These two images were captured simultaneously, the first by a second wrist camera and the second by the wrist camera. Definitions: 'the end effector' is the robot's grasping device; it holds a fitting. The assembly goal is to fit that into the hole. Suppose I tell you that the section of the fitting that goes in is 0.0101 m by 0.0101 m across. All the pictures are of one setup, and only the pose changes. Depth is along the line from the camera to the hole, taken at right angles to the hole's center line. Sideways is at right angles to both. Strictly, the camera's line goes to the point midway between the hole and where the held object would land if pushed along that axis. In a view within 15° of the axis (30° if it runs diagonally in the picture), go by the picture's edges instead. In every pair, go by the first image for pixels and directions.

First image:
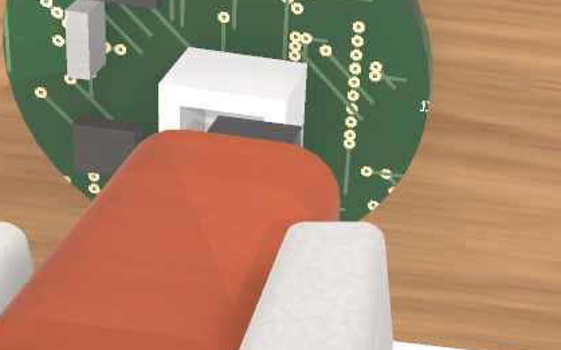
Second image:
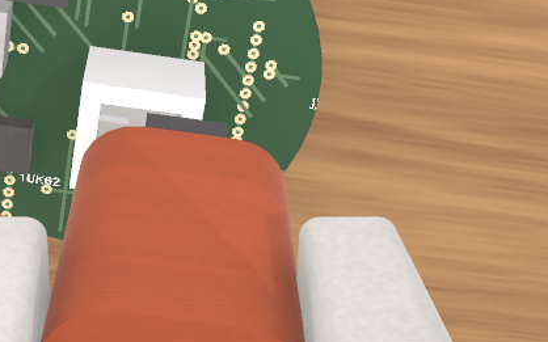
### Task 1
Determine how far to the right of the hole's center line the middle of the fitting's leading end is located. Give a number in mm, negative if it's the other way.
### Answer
5

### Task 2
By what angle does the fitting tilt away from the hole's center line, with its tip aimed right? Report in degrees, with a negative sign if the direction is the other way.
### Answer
1

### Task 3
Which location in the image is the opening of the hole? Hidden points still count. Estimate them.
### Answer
[221, 148]

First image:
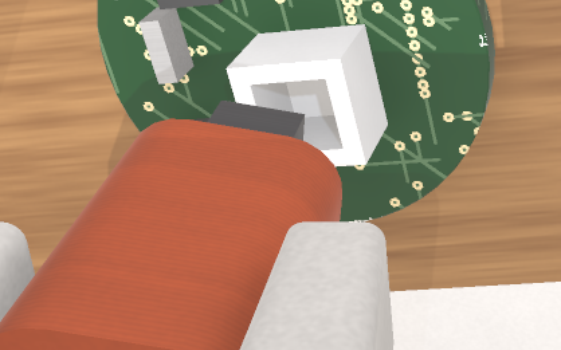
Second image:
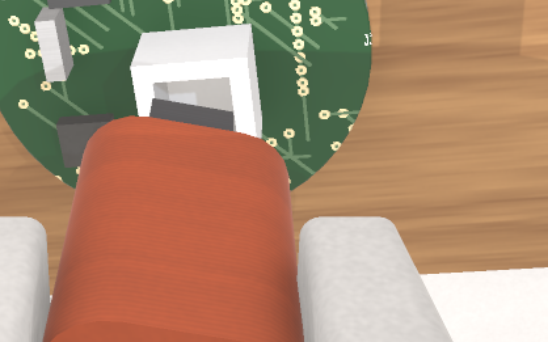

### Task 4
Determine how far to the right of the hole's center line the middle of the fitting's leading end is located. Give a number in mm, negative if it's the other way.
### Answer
-2

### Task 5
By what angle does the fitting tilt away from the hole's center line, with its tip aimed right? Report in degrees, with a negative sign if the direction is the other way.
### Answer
-5

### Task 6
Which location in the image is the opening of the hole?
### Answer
[297, 117]
